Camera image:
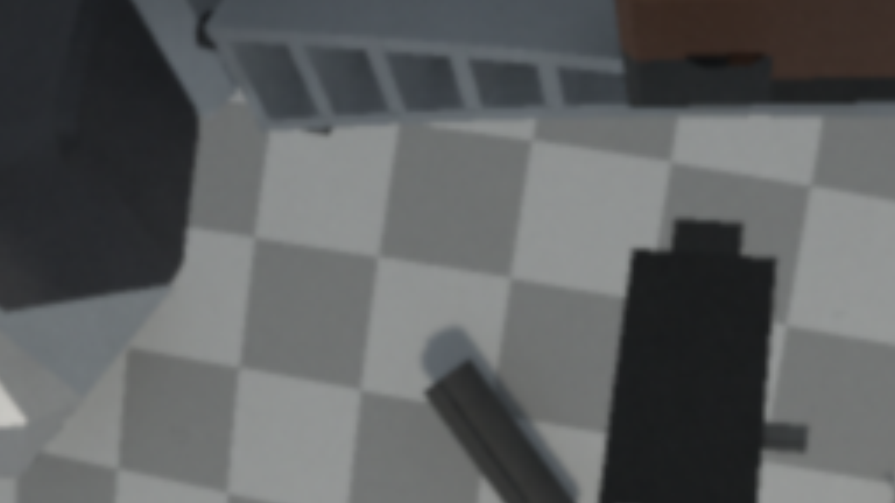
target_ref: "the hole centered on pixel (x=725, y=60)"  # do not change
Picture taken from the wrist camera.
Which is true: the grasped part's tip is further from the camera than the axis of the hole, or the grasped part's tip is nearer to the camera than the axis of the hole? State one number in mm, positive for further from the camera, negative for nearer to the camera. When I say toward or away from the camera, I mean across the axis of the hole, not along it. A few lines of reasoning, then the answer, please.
Tip at (709, 223), hole at (725, 60)
Gap along the axis ≈ 11.6 mm
Pushed straight in, it lands at (706, 127)
Its miss has a component of 66.6 px further from the camera
Scale that way ≈ 6.29 px/mm
Offset = 66.6 / 6.29 = 10.6 mm
Final answer: 10.6
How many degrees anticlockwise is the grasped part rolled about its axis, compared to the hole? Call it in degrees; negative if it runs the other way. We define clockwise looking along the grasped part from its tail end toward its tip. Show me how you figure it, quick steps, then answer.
Across its tip, its midline runs from (675, 221) to (743, 225)
Matched to the hole, that would run from (675, 221) to (743, 225)
So it's rolled about 0°
Final answer: 0
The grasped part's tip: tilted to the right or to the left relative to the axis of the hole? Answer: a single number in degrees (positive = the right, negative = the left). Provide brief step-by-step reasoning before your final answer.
Tip at (709, 223)
20 mm back along its center line: (689, 414)
If it were straight, that would be at (713, 414)
The difference has a component of 24.5 px to the left
At about 11.25 px/mm, that's 24.5 / 11.25 = 2.2 mm
Its tail end leans asin(2.2 / 20) = 6° that way, so its tip points to the right
Final answer: 6
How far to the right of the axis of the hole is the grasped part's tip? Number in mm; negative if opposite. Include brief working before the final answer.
Tip at (709, 223), hole at (725, 60)
Gap along the axis ≈ 11.6 mm
Pushed straight in, it lands at (706, 127)
Its miss has a component of 20.6 px to the left
Scale that way ≈ 10.26 px/mm
Offset = 20.6 / 10.26 = 2.0 mm
Final answer: -2.0
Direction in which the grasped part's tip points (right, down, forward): [0.11, -0.91, 0.39]
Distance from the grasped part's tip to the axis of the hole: 10.8 mm
